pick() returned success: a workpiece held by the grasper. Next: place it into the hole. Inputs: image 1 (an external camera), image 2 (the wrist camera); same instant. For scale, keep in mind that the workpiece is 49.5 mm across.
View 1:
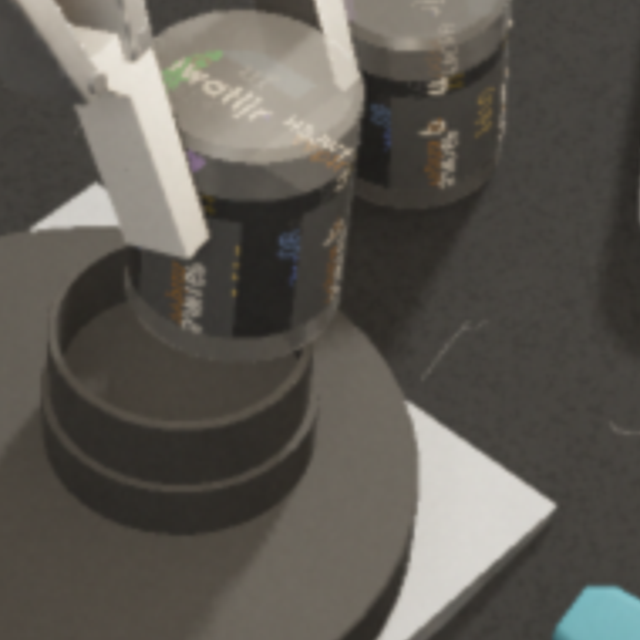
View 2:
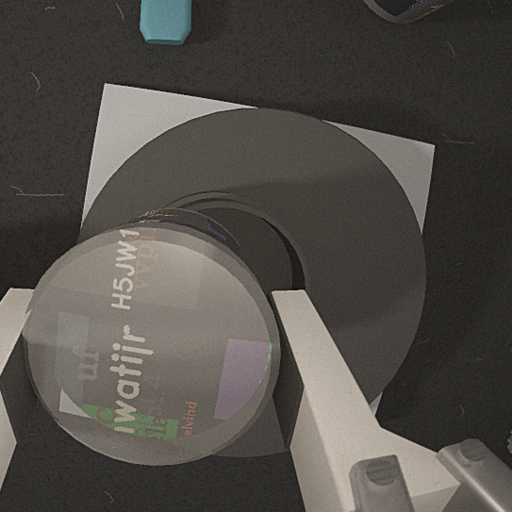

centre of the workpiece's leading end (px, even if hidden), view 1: [231, 291]
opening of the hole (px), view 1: [181, 326]
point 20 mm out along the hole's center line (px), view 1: [181, 265]
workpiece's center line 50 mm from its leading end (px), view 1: [245, 125]
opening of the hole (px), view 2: [218, 296]
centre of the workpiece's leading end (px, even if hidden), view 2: [172, 285]
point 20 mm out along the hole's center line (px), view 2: [224, 314]
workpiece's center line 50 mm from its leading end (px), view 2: [153, 338]
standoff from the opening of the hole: 1.3 mm
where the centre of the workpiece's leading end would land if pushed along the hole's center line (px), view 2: [172, 284]
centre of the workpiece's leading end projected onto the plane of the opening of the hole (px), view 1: [231, 295]
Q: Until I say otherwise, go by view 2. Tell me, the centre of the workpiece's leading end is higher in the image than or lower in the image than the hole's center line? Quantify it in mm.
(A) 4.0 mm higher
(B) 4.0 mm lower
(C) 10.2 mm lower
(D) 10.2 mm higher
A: A
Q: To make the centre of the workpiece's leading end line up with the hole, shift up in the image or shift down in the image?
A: down
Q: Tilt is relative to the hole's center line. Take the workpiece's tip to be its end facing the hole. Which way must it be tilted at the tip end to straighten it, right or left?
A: left
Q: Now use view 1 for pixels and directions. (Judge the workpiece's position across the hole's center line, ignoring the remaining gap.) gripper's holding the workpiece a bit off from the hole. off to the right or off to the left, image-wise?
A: to the right
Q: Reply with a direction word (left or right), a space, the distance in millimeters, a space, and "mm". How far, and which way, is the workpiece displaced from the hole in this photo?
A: right 11.5 mm
